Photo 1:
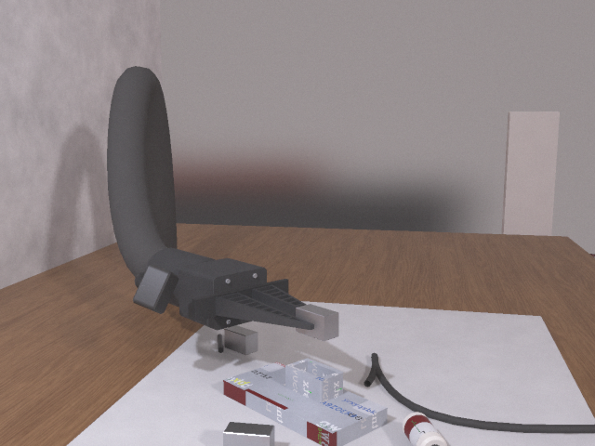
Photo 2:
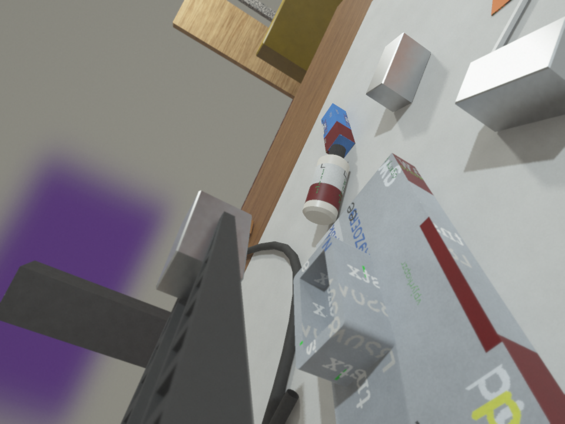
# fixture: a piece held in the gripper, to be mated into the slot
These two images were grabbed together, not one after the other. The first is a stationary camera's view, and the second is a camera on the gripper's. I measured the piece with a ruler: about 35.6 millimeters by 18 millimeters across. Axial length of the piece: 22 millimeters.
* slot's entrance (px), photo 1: (314, 368)
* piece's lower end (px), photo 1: (316, 334)
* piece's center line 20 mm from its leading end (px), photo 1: (317, 312)
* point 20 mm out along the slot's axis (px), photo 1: (314, 347)
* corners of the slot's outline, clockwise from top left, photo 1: (292, 365), (307, 360), (336, 372), (321, 377)
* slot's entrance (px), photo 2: (314, 296)
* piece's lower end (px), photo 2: (237, 260)
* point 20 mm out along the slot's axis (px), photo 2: (268, 275)
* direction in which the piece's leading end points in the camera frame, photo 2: [0.86, 0.43, 0.27]
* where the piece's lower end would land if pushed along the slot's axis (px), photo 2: (312, 294)
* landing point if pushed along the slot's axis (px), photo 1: (316, 369)

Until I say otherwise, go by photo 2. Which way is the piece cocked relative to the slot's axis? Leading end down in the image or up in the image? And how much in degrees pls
0°

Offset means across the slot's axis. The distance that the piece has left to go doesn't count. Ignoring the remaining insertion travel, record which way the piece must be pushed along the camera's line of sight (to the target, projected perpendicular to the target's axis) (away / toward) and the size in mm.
Toward, 2.2 mm

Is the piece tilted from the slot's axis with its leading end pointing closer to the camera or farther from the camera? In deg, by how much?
0°
